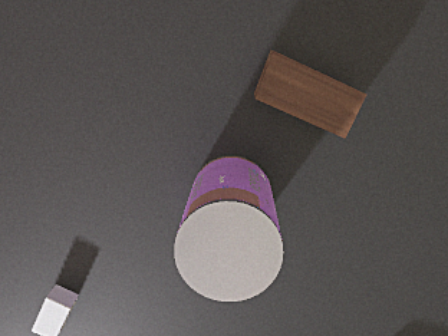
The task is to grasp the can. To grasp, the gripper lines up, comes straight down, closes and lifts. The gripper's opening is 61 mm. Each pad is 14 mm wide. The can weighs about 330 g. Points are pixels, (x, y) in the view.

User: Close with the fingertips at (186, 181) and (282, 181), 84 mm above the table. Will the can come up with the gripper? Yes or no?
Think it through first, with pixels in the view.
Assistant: Way in: clear.
The fingers overlap it by 38 mm from their tips.
They meet a corner or a slope.
That's too steep for friction to hold.
Answer: No
